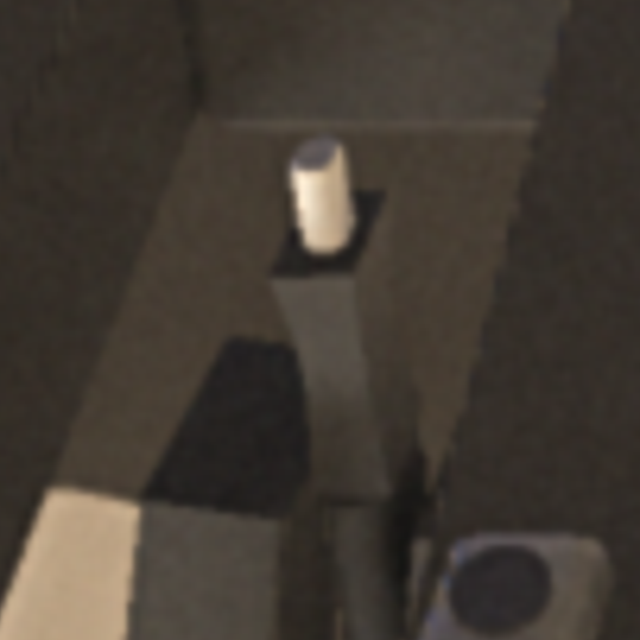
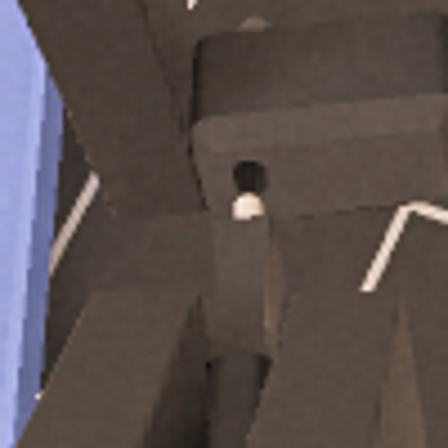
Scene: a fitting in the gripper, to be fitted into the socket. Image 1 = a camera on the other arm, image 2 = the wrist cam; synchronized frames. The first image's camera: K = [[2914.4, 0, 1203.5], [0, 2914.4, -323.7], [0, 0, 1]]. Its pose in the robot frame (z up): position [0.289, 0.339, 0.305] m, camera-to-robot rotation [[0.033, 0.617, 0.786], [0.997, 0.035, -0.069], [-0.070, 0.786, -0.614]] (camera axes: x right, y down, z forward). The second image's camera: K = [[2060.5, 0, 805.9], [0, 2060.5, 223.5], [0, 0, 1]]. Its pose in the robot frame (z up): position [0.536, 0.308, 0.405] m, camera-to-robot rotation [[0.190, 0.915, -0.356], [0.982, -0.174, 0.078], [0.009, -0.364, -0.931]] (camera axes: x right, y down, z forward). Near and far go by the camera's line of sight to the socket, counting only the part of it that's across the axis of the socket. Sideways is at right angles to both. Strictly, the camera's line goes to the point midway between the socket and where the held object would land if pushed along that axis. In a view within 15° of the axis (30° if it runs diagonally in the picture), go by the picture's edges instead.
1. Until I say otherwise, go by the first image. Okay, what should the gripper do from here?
It's lined up and straight, so guide it straight in.

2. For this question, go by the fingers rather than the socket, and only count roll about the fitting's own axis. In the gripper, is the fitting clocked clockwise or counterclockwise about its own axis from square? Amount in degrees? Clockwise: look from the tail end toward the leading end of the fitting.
Unclear from this view: somewhere between 12.0° clockwise and 22.0° counterclockwise. I'd look again from closer, or from another side.
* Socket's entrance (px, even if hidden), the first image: (306, 96)
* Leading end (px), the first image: (316, 154)
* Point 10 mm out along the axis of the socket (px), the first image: (327, 223)
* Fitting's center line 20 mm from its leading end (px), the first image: (358, 397)
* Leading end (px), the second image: (250, 210)
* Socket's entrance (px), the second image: (250, 178)
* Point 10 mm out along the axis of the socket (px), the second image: (248, 247)
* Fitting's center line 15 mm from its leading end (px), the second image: (248, 318)
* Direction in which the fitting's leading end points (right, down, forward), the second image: [-0.18, -0.67, 0.72]
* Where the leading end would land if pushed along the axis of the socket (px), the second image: (250, 178)
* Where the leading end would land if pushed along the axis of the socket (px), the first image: (306, 95)
